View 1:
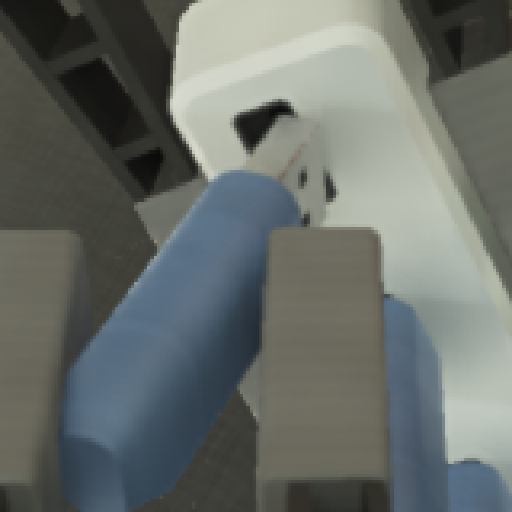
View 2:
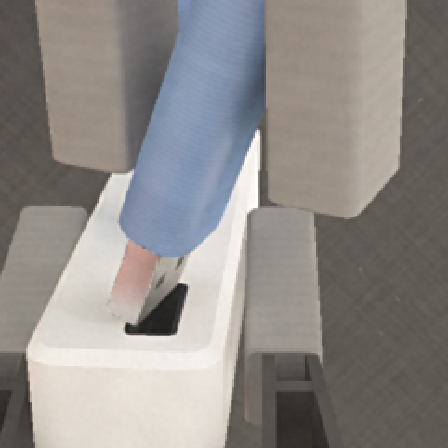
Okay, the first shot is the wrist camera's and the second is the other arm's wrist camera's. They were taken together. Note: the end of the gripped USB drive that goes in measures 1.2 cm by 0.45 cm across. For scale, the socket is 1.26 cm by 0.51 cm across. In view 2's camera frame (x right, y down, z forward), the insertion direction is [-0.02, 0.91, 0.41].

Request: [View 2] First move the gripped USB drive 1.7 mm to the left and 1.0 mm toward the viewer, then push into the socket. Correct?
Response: No. That move goes the wrong way. Swing the gripped USB drive's rear end 17 degrees to the left and 13 degrees away from the viewer, pivoting on its tip. Turn it 19 degrees anticlockwise, as seen from its rear end. Move the gripped USB drive 1.7 mm to the right and 1.0 mm toward the viewer. Then push it straight in.
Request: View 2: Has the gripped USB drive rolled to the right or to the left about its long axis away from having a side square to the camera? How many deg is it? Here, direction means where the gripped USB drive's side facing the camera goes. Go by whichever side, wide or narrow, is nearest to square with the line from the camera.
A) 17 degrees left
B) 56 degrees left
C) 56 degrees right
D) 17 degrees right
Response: A
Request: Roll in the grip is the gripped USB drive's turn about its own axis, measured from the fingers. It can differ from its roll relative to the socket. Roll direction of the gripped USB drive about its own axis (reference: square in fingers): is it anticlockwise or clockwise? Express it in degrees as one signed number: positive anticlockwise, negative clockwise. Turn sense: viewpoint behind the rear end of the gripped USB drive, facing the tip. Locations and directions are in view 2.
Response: 3
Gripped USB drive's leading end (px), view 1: (304, 165)
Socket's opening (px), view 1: (285, 158)
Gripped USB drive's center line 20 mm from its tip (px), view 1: (226, 279)
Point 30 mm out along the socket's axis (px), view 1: (279, 354)
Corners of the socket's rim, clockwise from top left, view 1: (237, 120), (283, 104), (332, 195), (287, 210)
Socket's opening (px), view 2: (157, 308)
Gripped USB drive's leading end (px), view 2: (142, 296)
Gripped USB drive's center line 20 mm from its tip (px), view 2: (188, 169)
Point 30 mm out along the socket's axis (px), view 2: (150, 78)
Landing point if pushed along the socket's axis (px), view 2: (143, 304)
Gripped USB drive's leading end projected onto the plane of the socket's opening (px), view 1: (305, 158)
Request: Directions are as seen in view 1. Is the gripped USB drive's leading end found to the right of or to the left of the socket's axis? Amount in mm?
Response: 2.0 mm right
